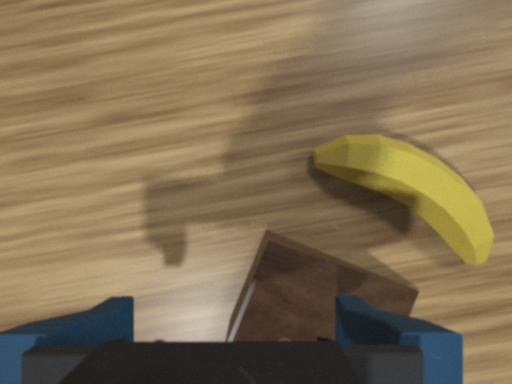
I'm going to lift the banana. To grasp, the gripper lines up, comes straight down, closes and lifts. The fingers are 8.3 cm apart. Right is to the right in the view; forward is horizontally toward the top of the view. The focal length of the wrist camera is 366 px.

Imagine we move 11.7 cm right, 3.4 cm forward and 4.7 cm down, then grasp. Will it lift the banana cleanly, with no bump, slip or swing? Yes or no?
Yes
